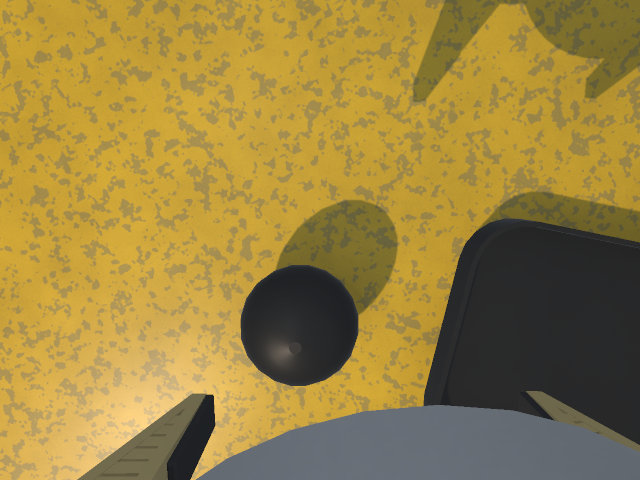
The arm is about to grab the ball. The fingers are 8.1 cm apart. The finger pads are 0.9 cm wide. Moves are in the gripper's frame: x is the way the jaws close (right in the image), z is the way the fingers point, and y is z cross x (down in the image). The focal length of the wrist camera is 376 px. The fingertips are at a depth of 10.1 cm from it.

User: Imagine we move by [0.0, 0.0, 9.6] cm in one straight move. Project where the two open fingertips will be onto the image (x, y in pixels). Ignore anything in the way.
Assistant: [268, 302] and [423, 301]

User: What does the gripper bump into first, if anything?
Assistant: The ball
